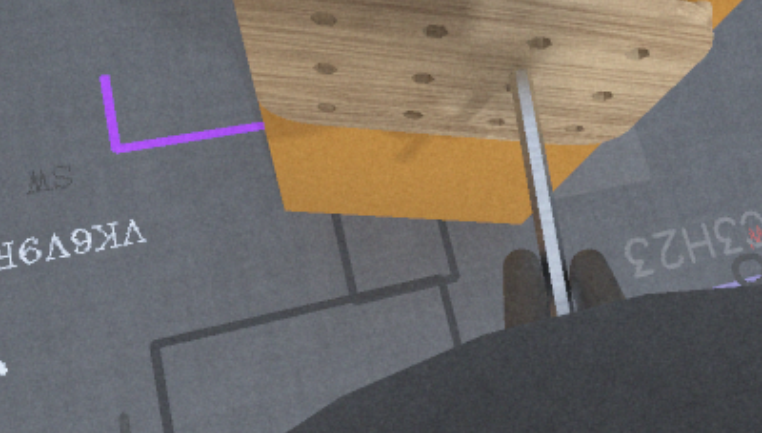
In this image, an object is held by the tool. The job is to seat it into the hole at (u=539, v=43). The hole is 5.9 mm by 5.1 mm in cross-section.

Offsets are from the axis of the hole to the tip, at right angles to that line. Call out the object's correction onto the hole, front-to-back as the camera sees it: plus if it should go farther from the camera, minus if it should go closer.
-7 mm
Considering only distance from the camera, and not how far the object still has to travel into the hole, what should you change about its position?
Move it closer to the camera
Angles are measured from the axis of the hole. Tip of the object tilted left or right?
Left
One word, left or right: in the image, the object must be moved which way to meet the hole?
right
